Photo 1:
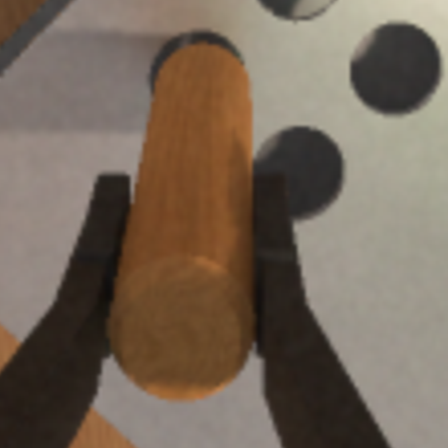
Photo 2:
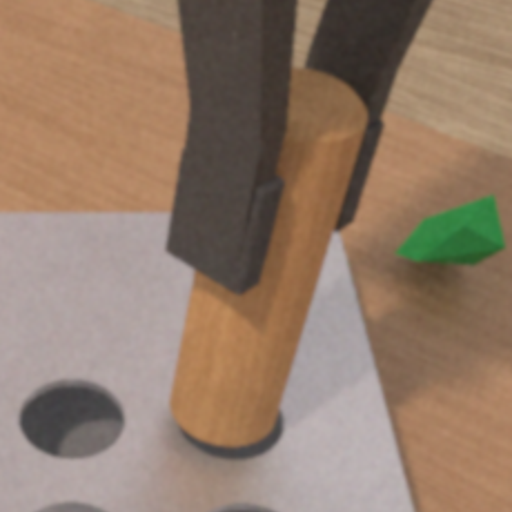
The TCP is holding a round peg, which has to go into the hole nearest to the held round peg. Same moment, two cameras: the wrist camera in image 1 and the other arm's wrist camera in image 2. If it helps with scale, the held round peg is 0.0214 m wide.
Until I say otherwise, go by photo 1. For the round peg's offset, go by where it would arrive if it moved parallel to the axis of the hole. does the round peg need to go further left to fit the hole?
yes
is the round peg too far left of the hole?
no
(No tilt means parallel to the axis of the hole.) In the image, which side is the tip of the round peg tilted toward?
Right
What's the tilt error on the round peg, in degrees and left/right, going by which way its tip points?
5.2° right
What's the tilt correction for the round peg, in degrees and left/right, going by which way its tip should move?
5.2° left
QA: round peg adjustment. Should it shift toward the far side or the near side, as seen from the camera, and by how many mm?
Near side, 2 mm
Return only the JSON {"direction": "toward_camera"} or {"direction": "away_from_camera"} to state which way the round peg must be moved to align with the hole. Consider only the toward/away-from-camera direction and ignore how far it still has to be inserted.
{"direction": "toward_camera"}
